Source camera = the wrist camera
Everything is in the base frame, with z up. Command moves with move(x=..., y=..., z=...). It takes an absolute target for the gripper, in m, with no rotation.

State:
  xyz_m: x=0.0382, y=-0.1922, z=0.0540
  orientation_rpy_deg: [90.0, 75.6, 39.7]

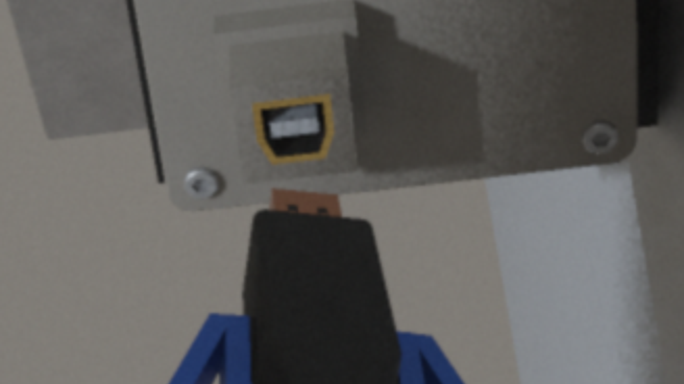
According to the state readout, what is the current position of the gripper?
x=0.0382, y=-0.1922, z=0.0540
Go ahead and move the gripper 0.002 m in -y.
move(x=0.0382, y=-0.1942, z=0.0540)
